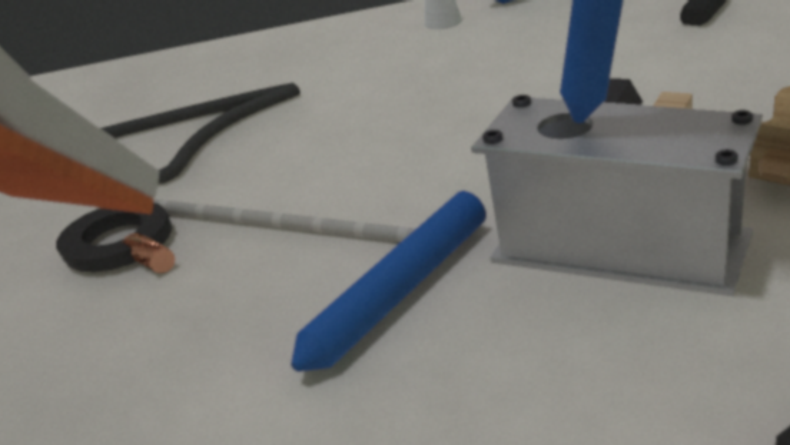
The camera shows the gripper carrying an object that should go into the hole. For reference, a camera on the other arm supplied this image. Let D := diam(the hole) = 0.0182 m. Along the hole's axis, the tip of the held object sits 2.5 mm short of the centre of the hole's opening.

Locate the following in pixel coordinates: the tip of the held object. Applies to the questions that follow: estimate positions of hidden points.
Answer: (578, 120)
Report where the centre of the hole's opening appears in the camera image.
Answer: (565, 125)
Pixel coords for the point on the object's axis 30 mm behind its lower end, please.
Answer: (593, 26)
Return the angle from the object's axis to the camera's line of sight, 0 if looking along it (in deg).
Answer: 63.7°
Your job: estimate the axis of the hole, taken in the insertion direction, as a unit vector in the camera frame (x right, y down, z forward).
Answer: [0.09, 0.74, 0.67]
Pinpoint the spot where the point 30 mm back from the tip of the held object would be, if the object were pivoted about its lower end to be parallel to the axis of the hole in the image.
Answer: (571, 26)
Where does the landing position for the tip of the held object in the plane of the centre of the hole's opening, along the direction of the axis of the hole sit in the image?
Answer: (579, 127)
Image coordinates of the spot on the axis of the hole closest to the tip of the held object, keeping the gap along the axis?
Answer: (564, 118)
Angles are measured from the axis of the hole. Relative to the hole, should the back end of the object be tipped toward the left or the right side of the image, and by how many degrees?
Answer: Toward the left side, 12.4 degrees
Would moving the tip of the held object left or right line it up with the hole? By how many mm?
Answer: left, 4.5 mm
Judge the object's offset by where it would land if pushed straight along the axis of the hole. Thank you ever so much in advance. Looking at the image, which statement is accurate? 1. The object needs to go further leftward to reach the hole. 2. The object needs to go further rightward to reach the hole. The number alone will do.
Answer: 1
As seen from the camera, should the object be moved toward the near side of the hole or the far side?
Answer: far
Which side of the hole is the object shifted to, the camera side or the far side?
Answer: The camera side, 2.4 mm.
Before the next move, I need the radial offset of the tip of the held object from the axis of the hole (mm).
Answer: 5.1 mm
